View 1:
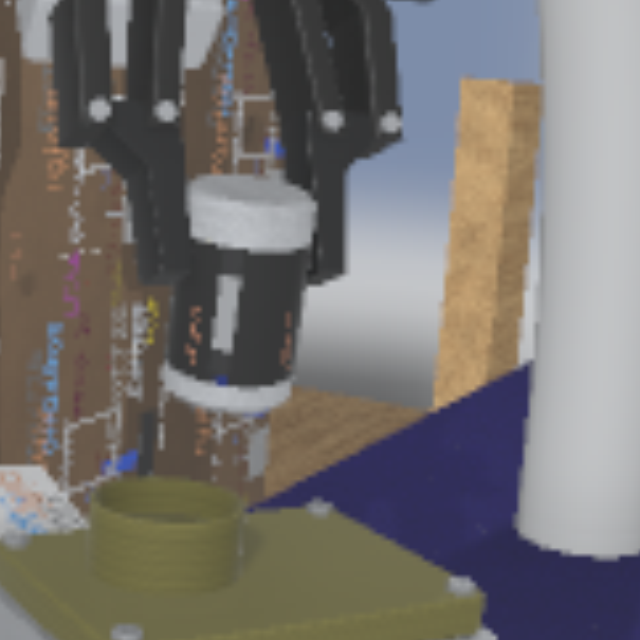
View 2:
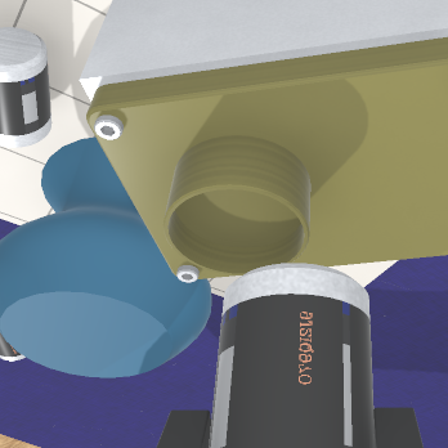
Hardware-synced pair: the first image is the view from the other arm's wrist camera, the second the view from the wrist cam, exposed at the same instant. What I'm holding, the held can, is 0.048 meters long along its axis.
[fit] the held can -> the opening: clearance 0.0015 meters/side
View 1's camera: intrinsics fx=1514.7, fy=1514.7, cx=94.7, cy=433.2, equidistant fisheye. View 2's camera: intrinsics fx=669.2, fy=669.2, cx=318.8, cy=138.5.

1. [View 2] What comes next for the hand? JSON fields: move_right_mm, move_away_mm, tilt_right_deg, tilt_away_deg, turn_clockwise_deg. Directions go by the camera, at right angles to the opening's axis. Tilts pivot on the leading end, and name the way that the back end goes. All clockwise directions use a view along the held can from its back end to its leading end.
{"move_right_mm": -14.4, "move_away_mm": 11.4, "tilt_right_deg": -1, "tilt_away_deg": -9, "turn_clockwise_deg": 0}
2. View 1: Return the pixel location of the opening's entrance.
[167, 499]
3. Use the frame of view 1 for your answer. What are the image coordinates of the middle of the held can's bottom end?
[225, 392]
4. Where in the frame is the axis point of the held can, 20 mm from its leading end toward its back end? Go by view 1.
[235, 310]
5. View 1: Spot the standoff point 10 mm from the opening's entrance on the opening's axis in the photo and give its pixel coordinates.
[170, 456]
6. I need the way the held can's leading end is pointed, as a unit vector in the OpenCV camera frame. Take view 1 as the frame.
[-0.09, 0.91, 0.40]
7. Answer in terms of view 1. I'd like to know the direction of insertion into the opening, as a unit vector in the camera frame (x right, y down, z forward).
[-0.05, 0.96, 0.26]
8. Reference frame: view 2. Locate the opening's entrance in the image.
[236, 234]
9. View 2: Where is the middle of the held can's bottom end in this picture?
[297, 291]
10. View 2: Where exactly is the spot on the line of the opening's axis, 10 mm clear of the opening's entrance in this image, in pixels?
[232, 269]
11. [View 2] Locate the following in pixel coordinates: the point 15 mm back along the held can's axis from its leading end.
[294, 363]
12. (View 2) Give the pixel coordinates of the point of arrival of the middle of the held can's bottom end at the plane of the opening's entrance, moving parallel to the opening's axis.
[299, 208]
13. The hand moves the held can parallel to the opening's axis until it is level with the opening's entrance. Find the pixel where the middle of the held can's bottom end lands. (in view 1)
[218, 484]
